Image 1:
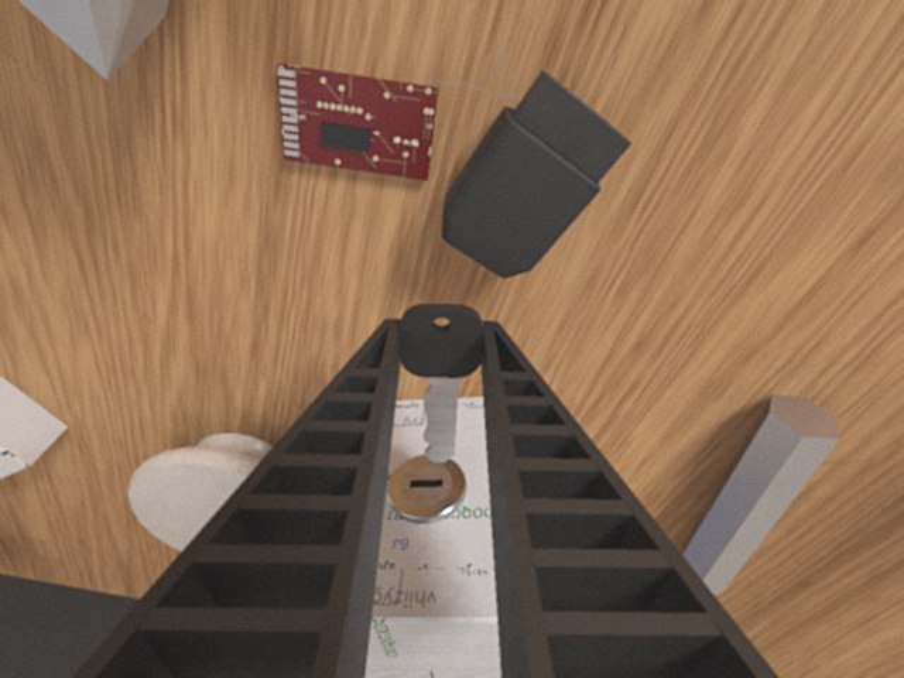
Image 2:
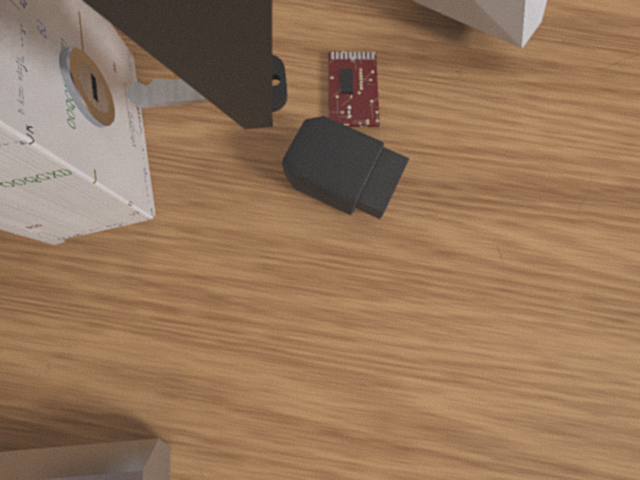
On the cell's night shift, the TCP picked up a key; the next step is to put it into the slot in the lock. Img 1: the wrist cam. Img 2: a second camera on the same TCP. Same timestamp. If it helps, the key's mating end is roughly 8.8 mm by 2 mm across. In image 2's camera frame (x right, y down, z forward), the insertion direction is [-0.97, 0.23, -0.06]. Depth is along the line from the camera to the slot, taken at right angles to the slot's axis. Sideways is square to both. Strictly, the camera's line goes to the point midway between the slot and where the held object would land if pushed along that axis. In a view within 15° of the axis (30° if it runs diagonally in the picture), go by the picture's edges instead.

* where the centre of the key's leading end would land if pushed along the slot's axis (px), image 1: (442, 482)
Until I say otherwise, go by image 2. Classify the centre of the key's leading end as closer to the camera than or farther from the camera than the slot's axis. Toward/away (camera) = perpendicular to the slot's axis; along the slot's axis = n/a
closer
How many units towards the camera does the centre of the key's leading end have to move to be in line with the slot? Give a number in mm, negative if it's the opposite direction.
-3.1
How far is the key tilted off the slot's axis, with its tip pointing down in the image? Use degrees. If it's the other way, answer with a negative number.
-6
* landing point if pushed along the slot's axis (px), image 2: (95, 101)
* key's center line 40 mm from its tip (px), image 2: (256, 84)
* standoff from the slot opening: 9.9 mm
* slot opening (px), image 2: (94, 87)
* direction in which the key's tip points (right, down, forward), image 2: [-0.99, 0.10, -0.03]
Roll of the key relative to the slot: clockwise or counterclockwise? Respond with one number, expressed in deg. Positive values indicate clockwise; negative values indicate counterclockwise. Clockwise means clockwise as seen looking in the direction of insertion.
-3
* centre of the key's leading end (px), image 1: (438, 459)
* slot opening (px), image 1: (426, 483)
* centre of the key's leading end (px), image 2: (128, 94)
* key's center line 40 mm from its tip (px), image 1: (441, 342)
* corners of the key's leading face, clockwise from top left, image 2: (126, 88), (129, 92), (129, 100), (126, 96)
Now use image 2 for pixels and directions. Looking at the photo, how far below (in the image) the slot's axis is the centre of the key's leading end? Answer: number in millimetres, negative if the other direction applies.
3.6
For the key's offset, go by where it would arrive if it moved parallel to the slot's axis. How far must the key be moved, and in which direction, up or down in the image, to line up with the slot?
3.6 mm up
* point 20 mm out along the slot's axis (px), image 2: (158, 75)
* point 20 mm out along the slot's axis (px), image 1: (415, 435)
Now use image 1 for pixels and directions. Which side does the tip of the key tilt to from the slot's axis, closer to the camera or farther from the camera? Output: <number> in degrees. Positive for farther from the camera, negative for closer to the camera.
2
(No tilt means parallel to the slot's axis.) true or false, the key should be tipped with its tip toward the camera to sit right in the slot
true
